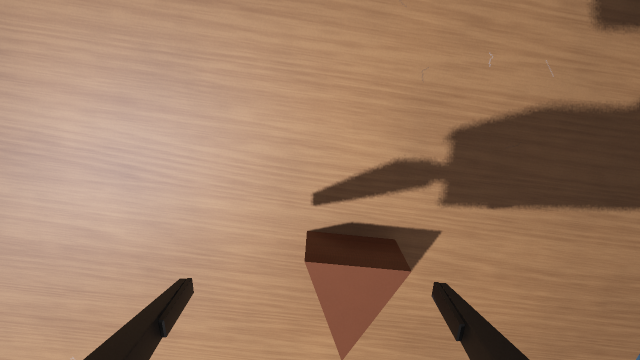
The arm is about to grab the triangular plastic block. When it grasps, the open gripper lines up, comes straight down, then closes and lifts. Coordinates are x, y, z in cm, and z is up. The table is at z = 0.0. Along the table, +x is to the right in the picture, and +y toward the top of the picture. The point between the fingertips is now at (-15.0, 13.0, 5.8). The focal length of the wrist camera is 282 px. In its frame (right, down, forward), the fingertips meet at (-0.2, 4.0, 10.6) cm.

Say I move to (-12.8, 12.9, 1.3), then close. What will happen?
The fingers miss it, and close on air.

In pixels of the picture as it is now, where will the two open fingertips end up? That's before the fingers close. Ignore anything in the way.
(270, 229) and (440, 233)

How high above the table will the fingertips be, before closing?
1.3 cm
